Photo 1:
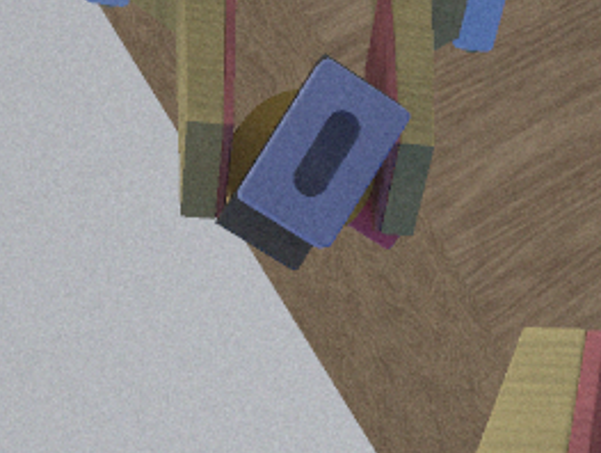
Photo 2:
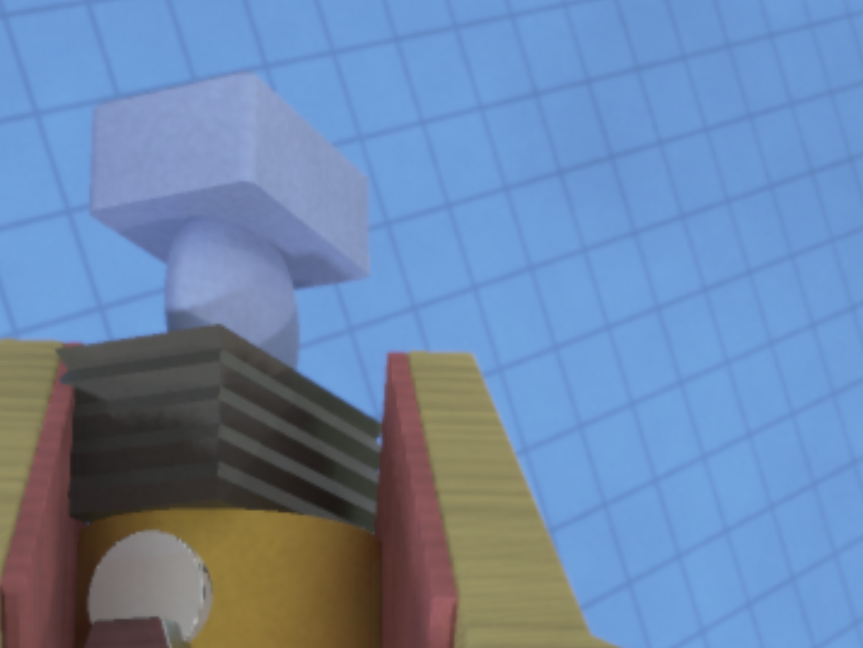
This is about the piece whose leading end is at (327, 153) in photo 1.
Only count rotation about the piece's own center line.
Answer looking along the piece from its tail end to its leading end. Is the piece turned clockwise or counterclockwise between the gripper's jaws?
Counterclockwise

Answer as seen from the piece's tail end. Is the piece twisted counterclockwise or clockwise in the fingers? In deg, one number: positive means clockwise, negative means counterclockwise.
-28.0

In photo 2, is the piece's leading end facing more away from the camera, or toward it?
Away
